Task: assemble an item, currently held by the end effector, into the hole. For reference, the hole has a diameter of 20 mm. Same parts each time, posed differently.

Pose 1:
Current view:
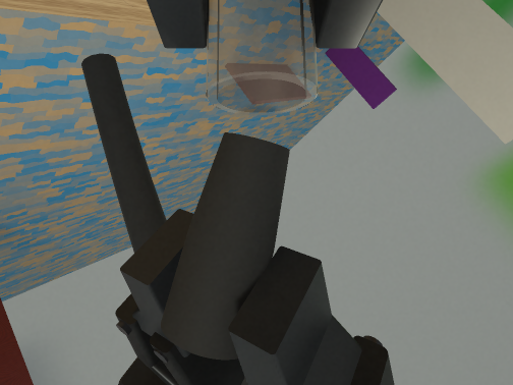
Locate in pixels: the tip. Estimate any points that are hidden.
(256, 142)
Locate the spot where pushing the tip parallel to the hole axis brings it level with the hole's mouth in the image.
(256, 103)

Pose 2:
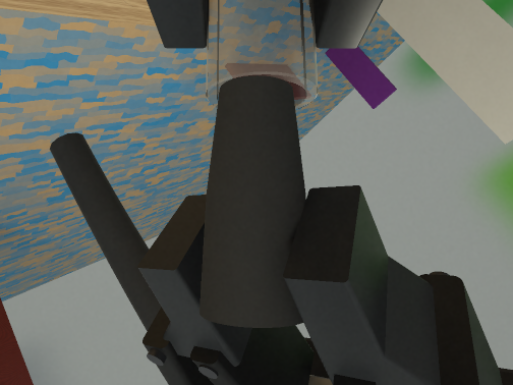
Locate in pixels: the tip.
(255, 91)
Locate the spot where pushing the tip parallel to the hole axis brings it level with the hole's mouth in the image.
(255, 90)
